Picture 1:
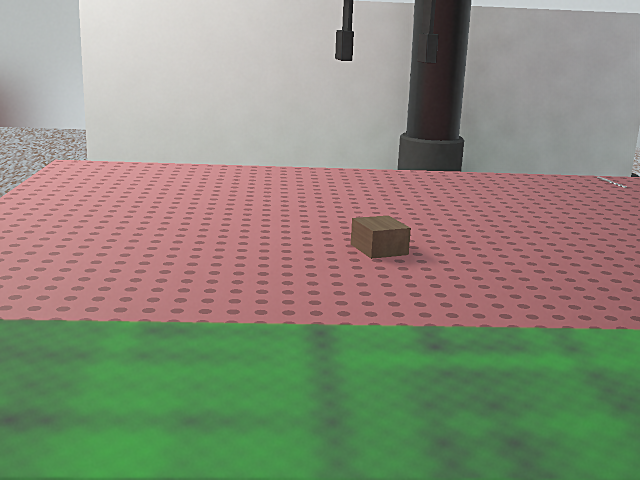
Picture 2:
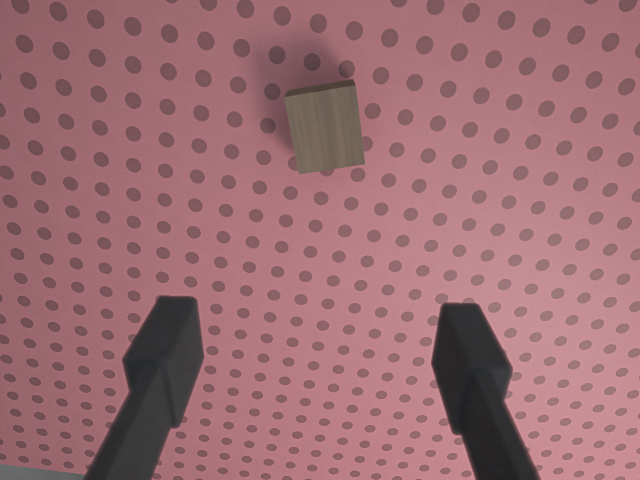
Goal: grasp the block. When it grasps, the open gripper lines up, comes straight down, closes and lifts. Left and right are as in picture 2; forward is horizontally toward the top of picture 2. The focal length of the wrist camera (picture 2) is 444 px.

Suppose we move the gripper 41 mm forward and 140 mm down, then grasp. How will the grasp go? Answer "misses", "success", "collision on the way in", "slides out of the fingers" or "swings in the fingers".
success

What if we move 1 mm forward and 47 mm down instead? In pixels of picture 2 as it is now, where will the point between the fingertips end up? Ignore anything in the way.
[320, 241]

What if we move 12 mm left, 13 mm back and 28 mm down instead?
[281, 308]
